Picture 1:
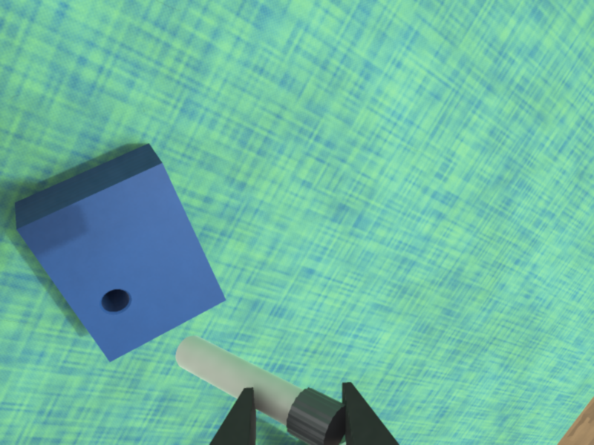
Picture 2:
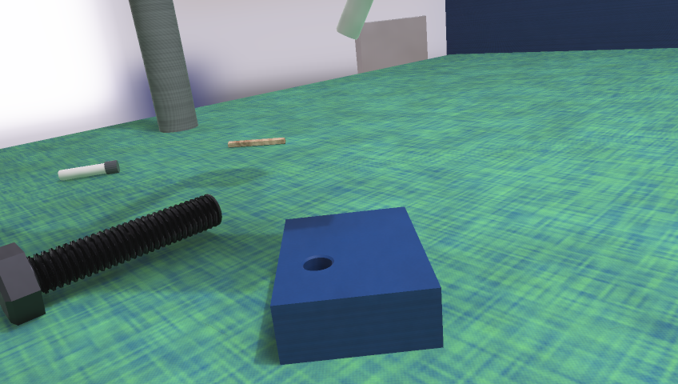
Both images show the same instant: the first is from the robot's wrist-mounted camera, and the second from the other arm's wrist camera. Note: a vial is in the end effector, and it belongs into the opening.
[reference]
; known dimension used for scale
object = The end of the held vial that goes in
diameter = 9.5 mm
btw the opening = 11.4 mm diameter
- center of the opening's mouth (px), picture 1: (115, 301)
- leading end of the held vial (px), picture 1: (187, 350)
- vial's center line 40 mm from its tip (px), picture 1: (303, 412)
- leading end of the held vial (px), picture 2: (346, 35)
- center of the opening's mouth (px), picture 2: (317, 262)
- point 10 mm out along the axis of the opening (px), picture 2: (314, 239)
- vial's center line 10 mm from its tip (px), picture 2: (356, 10)
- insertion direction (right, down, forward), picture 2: [0.10, 0.94, 0.33]
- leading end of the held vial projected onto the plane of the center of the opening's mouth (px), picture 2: (364, 225)
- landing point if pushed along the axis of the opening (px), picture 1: (130, 222)
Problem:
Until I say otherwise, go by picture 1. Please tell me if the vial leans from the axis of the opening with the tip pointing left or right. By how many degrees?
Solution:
left, 28°
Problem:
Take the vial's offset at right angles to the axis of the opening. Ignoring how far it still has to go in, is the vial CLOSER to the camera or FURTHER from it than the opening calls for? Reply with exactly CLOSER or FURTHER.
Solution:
CLOSER
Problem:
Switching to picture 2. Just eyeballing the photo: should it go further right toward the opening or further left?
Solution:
It should go further left.
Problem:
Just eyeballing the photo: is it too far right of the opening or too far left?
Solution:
It's too far right.
